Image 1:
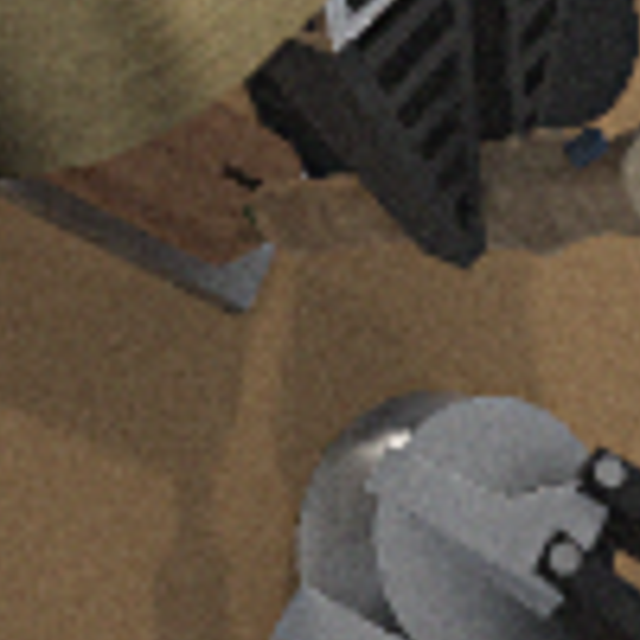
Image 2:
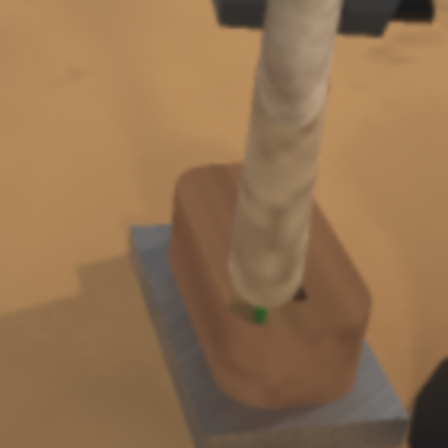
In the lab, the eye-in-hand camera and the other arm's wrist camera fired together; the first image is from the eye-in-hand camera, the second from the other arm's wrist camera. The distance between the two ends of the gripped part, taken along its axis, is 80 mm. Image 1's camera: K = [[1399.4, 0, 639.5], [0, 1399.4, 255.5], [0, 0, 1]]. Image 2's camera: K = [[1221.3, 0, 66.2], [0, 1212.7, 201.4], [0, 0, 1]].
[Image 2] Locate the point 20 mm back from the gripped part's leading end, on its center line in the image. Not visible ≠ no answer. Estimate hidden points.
(276, 189)

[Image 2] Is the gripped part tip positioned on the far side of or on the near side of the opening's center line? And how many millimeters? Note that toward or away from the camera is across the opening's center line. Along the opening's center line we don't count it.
6.3 mm to the near side

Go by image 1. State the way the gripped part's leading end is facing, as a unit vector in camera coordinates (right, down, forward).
[-0.74, 0.04, 0.67]

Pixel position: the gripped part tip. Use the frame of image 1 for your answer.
(256, 222)

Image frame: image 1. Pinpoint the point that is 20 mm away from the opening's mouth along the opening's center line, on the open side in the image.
(299, 136)

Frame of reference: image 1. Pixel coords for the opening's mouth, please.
(241, 177)

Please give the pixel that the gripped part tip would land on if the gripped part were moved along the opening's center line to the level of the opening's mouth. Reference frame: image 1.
(254, 223)

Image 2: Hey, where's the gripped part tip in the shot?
(260, 303)

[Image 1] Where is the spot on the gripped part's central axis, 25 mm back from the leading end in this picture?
(360, 211)

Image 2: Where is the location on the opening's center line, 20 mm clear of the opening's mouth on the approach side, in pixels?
(315, 144)

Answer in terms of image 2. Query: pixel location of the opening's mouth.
(291, 283)

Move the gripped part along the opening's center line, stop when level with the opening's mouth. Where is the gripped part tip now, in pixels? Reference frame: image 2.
(259, 309)

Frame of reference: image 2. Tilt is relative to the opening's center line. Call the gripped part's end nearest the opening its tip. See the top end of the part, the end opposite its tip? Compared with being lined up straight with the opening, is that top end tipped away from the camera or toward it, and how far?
Toward the camera, 14 degrees.

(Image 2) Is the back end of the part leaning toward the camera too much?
Yes

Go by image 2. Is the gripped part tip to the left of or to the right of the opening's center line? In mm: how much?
3.2 mm left

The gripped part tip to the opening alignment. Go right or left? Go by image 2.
Right

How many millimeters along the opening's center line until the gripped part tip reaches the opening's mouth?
0.8 mm

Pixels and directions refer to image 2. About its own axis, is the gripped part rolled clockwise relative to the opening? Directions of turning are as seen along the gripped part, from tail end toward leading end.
Yes

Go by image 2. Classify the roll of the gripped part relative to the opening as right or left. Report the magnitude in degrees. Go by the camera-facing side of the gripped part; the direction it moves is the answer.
18° left
